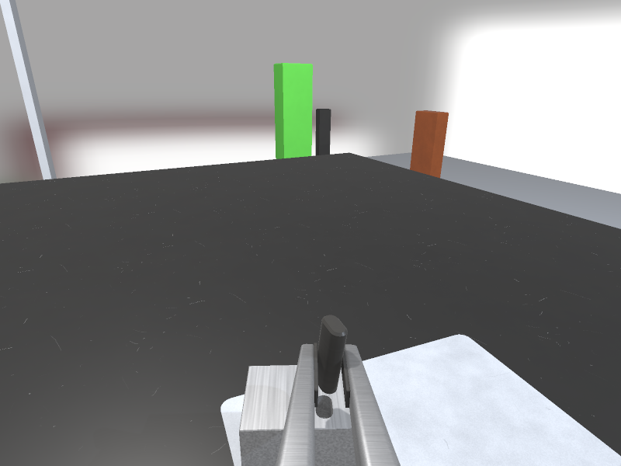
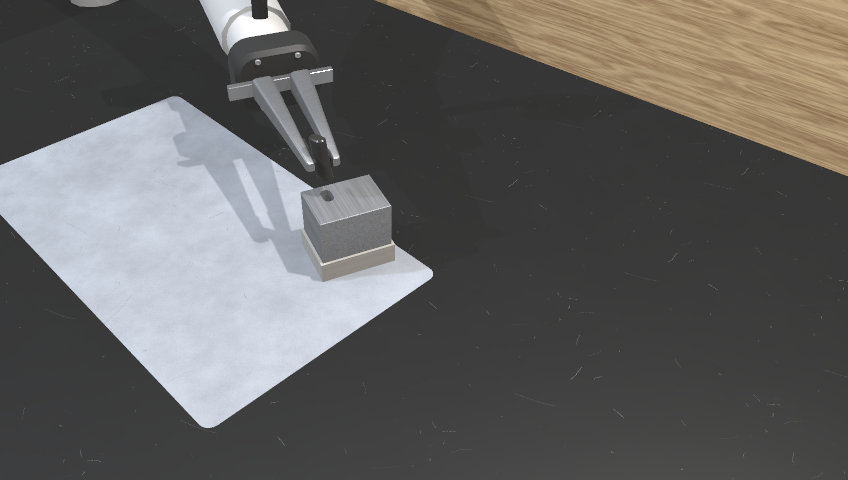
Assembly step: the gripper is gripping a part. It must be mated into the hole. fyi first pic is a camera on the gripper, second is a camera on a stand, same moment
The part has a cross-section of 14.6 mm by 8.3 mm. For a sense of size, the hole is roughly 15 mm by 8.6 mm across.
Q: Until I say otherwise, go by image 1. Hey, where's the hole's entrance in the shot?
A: (324, 406)
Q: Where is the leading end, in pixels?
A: (324, 383)
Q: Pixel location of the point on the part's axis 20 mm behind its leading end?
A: (330, 352)
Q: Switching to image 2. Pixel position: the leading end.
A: (325, 178)
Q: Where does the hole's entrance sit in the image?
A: (327, 195)
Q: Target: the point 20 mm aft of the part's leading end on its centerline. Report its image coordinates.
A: (320, 156)
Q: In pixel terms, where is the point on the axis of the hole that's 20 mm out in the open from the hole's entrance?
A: (325, 174)
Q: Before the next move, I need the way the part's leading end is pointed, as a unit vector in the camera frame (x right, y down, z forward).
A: [0.09, 0.78, 0.62]
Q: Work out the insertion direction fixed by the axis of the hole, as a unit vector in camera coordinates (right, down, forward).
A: [-0.02, 0.76, 0.65]
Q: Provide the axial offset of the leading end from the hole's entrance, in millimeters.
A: 16
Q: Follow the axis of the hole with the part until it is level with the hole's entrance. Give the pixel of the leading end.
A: (326, 194)
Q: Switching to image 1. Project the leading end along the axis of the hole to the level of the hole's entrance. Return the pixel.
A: (324, 408)
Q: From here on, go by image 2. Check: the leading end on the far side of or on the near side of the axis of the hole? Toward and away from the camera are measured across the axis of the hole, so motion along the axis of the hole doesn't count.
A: Far side
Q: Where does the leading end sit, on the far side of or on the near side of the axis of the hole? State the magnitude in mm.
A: 1 mm to the far side
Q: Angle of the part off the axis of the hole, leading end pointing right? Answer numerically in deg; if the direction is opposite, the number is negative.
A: 6
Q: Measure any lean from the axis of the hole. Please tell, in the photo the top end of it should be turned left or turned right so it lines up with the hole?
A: right
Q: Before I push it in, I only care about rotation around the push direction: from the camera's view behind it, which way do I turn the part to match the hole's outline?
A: Clockwise
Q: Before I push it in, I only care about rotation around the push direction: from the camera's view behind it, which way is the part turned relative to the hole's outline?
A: Counterclockwise
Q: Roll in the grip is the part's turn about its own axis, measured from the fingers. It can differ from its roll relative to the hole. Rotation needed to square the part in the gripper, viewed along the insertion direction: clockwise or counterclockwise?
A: Clockwise
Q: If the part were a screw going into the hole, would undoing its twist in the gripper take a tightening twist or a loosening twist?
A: It would take a tightening twist of 27 degrees.
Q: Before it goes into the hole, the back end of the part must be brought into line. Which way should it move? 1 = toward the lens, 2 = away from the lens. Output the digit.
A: 1
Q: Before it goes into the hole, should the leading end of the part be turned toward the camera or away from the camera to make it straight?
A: away
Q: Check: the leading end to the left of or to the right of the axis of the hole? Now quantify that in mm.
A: 0 mm
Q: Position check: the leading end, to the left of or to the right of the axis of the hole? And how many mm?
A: 0 mm
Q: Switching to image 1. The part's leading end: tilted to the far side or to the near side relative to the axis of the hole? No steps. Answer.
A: Far side
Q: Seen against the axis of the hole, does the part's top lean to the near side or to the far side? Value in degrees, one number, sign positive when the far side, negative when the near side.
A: -4
